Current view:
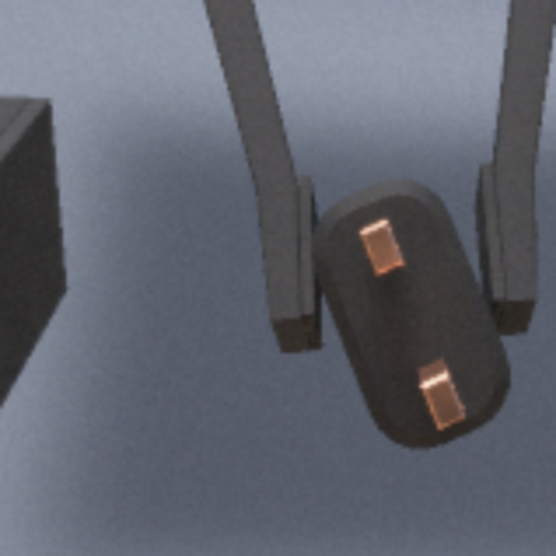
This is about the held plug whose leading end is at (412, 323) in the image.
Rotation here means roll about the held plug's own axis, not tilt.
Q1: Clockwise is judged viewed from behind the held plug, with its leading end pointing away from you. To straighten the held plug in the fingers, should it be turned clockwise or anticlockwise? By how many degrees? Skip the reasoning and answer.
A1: Anticlockwise, 19°

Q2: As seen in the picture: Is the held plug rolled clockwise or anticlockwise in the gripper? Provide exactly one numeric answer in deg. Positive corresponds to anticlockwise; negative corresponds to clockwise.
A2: +19

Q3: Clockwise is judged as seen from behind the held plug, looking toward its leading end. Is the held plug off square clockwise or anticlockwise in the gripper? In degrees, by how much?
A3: Clockwise, 19°
